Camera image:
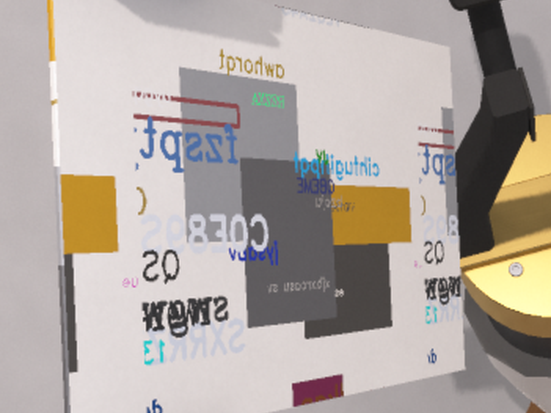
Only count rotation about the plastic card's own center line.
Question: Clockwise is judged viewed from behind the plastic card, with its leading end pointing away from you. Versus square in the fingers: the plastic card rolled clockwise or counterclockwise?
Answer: Counterclockwise
